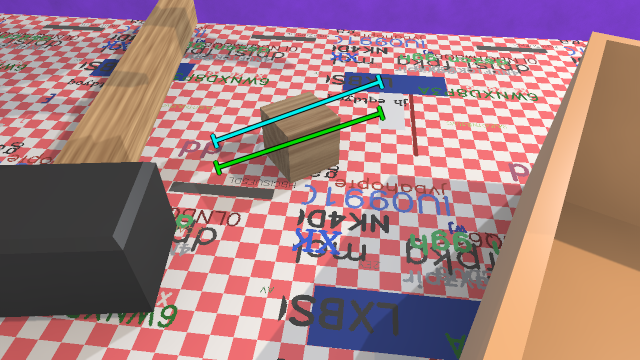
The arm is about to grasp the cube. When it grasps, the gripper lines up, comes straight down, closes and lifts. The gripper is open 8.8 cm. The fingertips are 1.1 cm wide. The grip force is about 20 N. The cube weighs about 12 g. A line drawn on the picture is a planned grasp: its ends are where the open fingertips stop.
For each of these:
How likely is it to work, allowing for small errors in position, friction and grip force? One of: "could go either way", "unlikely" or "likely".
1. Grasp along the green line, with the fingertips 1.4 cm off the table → likely
